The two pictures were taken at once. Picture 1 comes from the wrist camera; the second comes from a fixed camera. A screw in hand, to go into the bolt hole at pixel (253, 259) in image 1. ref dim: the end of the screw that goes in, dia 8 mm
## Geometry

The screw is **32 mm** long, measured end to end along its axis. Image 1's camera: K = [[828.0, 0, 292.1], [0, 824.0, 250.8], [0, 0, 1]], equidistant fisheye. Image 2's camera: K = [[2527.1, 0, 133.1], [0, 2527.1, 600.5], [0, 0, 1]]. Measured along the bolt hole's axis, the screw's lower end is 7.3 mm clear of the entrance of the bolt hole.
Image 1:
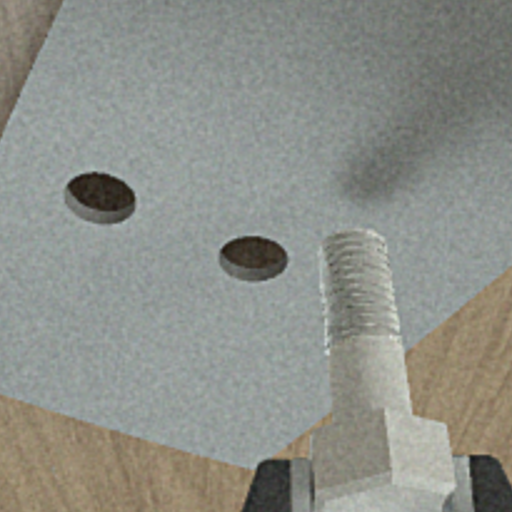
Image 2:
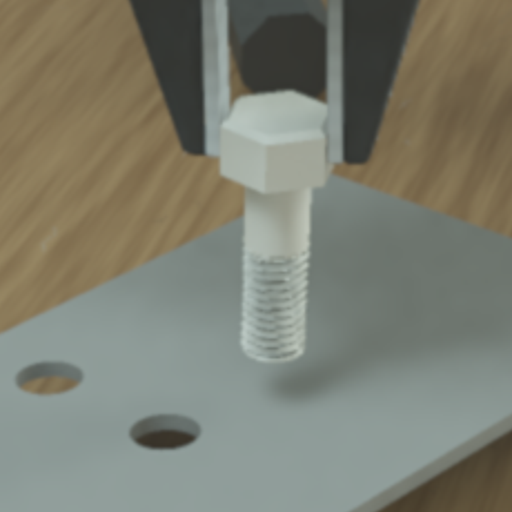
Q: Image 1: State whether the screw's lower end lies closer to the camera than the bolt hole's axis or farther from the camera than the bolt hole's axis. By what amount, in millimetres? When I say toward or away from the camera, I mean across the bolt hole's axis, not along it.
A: Closer, 10.0 mm

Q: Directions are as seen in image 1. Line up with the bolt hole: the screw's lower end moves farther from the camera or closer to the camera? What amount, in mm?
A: Farther, 10.0 mm

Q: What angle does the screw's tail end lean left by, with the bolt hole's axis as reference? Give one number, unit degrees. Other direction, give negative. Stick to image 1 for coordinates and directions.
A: -3

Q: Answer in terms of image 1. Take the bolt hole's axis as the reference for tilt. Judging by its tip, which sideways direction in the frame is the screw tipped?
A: Left

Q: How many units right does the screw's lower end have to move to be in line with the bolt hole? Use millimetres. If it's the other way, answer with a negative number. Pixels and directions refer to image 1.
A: -11.8

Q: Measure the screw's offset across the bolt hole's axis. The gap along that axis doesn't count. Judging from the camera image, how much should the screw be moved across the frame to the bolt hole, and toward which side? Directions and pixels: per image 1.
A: 11.8 mm toward the left
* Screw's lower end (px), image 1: (352, 248)
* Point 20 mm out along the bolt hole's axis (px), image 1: (247, 393)
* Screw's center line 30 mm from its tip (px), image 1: (380, 496)
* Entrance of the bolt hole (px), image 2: (165, 431)
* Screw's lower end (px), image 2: (273, 347)
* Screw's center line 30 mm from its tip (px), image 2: (279, 125)
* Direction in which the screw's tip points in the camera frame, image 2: [0.01, 0.81, 0.58]
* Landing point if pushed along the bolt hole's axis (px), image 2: (274, 399)
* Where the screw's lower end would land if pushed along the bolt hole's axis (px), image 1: (349, 203)
